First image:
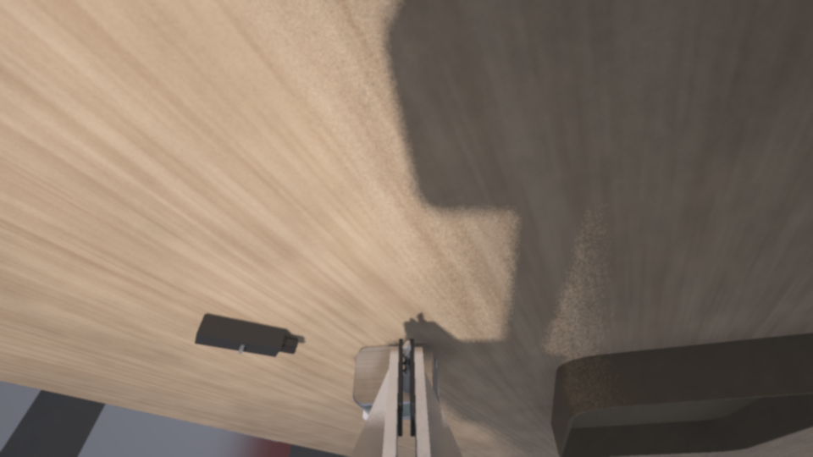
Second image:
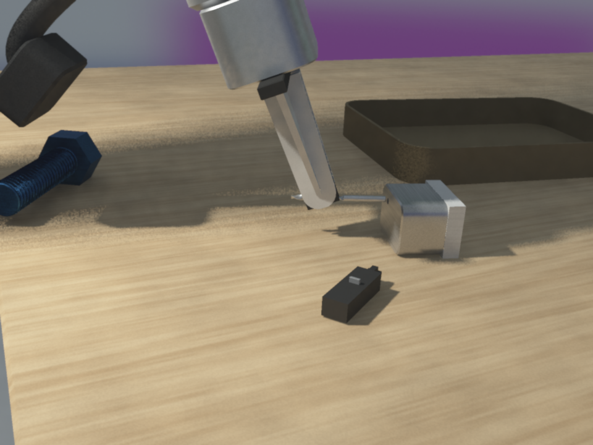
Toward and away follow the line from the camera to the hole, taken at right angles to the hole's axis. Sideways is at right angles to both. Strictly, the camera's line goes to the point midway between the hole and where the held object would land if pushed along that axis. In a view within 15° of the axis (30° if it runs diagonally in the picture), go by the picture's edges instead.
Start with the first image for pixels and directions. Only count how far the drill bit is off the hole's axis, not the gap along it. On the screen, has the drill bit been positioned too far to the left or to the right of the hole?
It has been positioned too far to the left.
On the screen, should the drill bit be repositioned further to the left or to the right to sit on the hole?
It should be repositioned further to the right.
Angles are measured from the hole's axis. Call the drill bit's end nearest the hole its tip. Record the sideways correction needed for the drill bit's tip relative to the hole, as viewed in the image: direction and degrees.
Right, 8°
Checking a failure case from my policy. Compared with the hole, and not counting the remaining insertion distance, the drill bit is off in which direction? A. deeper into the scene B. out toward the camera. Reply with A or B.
B
